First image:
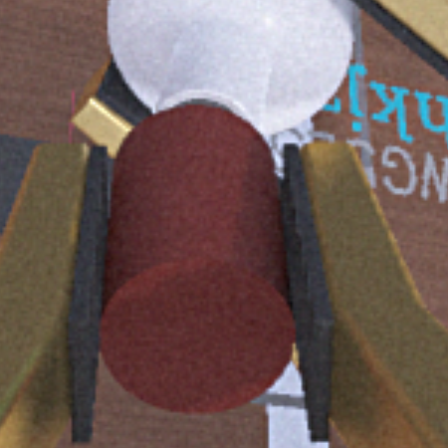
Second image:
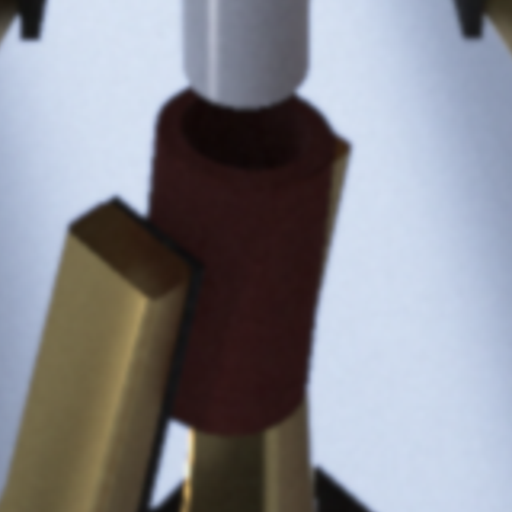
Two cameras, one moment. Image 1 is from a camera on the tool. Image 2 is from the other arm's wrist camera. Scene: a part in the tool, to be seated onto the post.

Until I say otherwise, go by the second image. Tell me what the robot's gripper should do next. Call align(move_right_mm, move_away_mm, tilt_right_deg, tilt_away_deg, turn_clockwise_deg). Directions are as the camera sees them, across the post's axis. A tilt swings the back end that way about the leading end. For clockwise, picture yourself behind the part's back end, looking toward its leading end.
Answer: align(0.0, 0.0, 5, 7, 0)

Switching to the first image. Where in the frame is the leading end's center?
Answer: (194, 173)

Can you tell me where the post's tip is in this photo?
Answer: (203, 137)

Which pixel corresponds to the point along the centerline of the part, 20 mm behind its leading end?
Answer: (196, 302)

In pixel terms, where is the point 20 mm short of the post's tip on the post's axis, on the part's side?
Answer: (175, 252)

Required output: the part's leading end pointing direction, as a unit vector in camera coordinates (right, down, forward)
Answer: [0.00, -0.40, 0.92]

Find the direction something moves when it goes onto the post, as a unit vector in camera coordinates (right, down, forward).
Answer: [0.15, -0.39, 0.91]

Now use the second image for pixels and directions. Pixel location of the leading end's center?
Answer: (245, 128)

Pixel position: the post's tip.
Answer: (246, 64)

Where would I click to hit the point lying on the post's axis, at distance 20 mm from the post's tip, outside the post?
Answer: (245, 243)

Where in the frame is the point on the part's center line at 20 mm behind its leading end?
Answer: (226, 320)

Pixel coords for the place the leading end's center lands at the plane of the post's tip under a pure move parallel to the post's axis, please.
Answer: (246, 64)

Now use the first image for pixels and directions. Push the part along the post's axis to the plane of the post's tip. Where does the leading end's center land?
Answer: (203, 137)

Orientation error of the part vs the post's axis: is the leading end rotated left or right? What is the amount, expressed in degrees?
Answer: Left, 8°

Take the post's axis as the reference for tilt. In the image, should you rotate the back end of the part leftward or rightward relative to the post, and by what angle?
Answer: Leftward, 8°

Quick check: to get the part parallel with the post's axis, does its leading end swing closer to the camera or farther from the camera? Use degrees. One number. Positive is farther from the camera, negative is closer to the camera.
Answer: -2

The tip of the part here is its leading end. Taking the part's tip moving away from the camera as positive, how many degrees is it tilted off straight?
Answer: 2°
